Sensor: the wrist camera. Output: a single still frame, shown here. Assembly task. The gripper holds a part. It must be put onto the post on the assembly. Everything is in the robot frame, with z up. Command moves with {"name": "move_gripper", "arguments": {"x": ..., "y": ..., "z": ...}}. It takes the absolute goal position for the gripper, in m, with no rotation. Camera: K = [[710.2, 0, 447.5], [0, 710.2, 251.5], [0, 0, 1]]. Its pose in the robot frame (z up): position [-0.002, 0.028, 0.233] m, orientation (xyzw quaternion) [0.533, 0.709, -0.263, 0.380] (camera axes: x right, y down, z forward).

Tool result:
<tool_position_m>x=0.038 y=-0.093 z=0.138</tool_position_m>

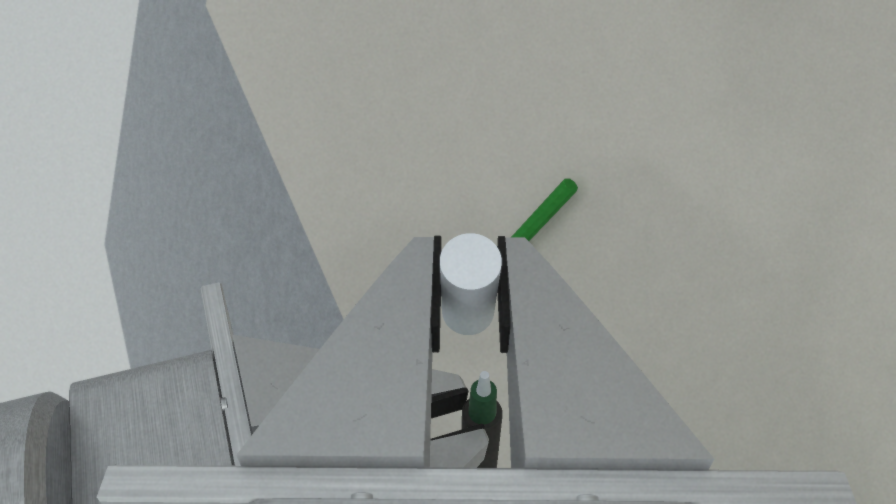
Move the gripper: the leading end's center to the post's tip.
{"name": "move_gripper", "arguments": {"x": 0.058, "y": -0.096, "z": 0.127}}
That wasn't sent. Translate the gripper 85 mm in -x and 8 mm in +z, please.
{"name": "move_gripper", "arguments": {"x": -0.047, "y": -0.093, "z": 0.146}}
